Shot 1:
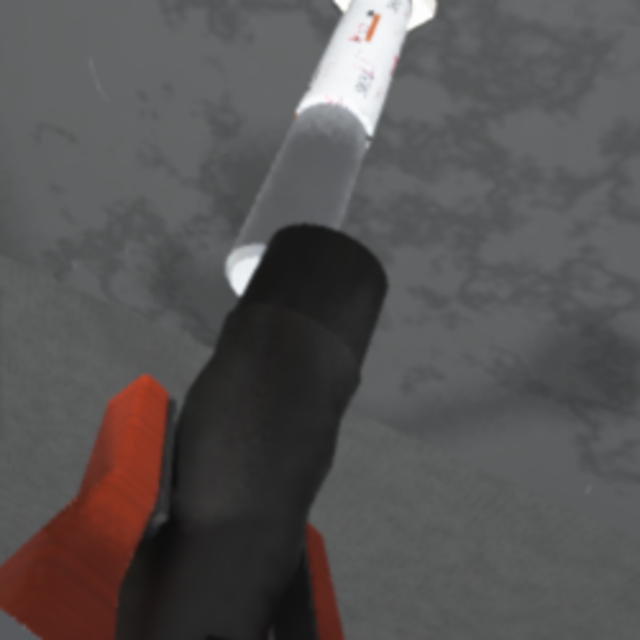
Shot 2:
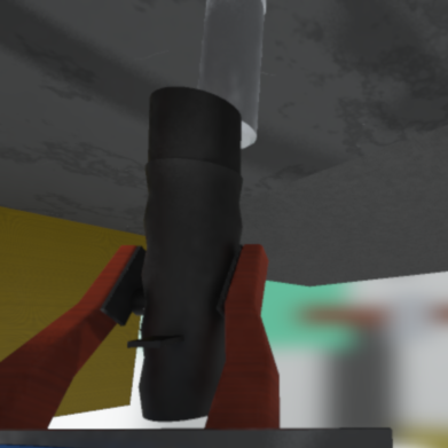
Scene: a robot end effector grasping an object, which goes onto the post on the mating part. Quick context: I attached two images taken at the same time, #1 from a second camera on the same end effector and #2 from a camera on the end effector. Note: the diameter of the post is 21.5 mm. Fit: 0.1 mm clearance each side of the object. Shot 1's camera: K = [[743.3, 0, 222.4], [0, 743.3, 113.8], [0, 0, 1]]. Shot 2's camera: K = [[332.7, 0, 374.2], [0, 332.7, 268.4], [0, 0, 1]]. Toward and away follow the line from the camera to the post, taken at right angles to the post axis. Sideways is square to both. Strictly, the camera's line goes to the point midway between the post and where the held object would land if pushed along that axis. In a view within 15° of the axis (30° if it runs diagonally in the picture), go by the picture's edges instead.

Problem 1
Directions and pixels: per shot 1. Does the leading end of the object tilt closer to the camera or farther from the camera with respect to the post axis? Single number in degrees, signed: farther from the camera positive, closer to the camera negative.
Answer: -6

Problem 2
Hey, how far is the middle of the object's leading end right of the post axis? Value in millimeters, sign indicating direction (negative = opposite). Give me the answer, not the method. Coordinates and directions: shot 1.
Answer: 10

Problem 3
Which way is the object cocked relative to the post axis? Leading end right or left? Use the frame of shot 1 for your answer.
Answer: right

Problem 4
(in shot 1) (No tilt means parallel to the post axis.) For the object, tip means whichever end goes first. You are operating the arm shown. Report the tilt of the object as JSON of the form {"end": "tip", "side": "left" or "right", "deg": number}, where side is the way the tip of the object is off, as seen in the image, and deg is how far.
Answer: {"end": "tip", "side": "right", "deg": 4}

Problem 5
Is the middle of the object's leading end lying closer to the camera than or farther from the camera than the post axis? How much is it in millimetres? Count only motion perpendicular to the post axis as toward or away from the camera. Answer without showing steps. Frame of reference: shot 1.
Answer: closer, 15 mm

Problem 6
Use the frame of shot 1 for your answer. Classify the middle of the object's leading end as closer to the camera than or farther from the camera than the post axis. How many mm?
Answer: closer, 15 mm
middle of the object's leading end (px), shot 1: [326, 267]
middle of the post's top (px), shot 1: [268, 286]
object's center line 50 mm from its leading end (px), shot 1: [226, 500]
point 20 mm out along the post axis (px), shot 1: [239, 358]
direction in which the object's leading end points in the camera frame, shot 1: [0.41, -0.61, 0.68]
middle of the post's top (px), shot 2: [225, 136]
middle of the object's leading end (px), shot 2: [198, 110]
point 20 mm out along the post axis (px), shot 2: [221, 186]
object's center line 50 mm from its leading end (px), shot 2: [195, 265]
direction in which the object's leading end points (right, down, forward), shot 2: [-0.02, -1.00, 0.06]
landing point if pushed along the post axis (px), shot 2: [198, 104]
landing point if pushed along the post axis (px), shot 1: [329, 260]

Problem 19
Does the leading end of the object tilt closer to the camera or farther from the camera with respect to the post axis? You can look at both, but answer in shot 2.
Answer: closer

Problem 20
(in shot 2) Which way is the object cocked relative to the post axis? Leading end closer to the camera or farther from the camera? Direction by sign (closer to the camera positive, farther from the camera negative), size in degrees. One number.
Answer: 6
